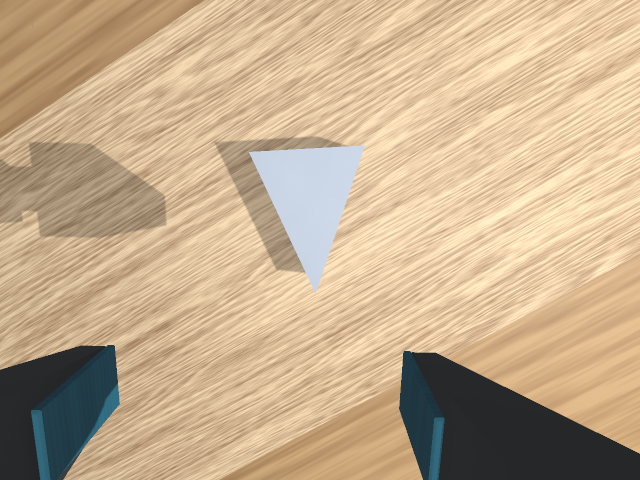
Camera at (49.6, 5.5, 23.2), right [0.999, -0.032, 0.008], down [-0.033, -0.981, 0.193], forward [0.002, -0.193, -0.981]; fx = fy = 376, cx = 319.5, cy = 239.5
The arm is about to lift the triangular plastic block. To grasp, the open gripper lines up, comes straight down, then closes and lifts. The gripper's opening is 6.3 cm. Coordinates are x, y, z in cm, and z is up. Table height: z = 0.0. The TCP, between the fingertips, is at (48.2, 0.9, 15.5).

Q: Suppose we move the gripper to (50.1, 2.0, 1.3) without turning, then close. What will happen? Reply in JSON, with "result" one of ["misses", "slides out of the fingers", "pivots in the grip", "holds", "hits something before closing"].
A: {"result": "holds"}

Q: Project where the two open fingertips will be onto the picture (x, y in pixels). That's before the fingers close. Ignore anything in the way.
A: (274, 225) and (381, 228)

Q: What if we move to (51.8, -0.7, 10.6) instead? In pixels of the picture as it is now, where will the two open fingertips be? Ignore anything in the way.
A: (296, 339) and (470, 342)

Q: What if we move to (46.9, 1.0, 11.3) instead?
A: (145, 303) and (335, 307)

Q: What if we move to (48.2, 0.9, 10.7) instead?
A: (189, 299) and (370, 303)

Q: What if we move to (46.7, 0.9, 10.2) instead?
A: (152, 295) and (326, 299)

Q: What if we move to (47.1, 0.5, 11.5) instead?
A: (149, 320) and (340, 324)

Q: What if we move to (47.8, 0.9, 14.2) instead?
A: (127, 347) and (373, 352)

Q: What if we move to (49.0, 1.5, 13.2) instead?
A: (187, 308) and (411, 313)

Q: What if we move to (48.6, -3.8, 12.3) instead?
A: (200, 450) and (390, 454)
